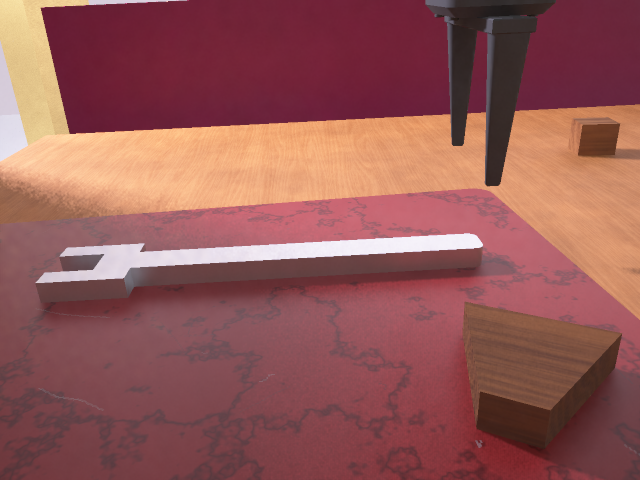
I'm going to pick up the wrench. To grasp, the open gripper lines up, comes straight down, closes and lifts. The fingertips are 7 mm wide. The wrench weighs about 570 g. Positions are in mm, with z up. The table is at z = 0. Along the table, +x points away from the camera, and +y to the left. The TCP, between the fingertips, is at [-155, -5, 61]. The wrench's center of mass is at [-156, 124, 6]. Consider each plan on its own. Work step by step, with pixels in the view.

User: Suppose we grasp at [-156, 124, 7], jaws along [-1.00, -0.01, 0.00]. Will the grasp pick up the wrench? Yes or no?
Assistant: Open fingertips: [254, 235] and [240, 292]
Their height above the table: 7 mm
Way in: clear.
The fingers overlap it by 5 mm from their tips.
Width at the pads: 20 mm
Once gripped, the pads press on it head-on.
Weight: about 570 g
Center of mass: [248, 262], 0 mm horizontally from the middle of where it's gripped
The pads can hold that.
Answer: Yes

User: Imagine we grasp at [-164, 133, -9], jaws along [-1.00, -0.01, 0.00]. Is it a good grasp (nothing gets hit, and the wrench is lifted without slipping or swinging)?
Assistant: Open fingertips: [240, 263] and [223, 326]
Their height above the table: -9 mm
Way in: a finger hits the table at [216, 315].
Answer: No

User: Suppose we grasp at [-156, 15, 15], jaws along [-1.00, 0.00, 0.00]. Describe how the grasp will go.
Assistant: Open fingertips: [446, 270] and [423, 217]
Their height above the table: 15 mm
Way in: clear.
Between the pads: nothing. They close 3 mm short of it.
Answer: The fingers miss it, and close on air.

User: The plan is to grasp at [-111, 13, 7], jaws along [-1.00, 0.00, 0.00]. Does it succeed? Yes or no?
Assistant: Open fingertips: [433, 248] and [414, 204]
Their height above the table: 7 mm
Way in: a finger hits the wrench at [428, 241].
Answer: No

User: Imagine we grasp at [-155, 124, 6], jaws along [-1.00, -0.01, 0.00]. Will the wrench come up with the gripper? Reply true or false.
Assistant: Open fingertips: [254, 237] and [240, 293]
Their height above the table: 6 mm
Way in: clear.
The fingers overlap it by 6 mm from their tips.
Width at the pads: 20 mm
Once gripped, the pads press on it head-on.
Weight: about 570 g
Center of mass: [248, 262], 0 mm horizontally from the middle of where it's gripped
The pads can hold that.
Answer: true
